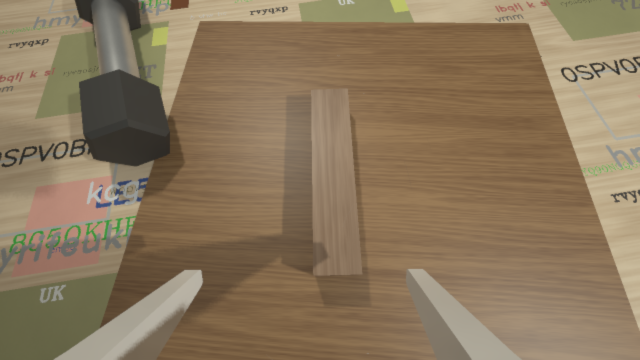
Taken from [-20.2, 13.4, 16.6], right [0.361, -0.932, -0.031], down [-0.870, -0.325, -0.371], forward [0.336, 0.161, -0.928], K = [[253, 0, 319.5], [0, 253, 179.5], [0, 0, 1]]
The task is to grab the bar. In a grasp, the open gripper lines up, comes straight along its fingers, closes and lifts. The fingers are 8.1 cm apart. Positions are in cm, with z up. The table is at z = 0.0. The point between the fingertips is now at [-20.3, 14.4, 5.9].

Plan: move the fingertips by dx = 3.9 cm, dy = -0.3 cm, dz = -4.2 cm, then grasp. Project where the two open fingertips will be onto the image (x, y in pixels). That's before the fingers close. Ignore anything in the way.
[271, 214] and [407, 213]

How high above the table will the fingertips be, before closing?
1.7 cm

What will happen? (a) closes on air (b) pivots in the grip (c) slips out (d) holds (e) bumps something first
d

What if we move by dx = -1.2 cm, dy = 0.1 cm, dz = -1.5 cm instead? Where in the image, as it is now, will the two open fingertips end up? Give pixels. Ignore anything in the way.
[201, 301] and [387, 301]

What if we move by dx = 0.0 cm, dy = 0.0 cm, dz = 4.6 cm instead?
[108, 272] and [465, 270]

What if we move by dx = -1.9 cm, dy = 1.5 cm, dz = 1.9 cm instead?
[100, 317] and [358, 317]
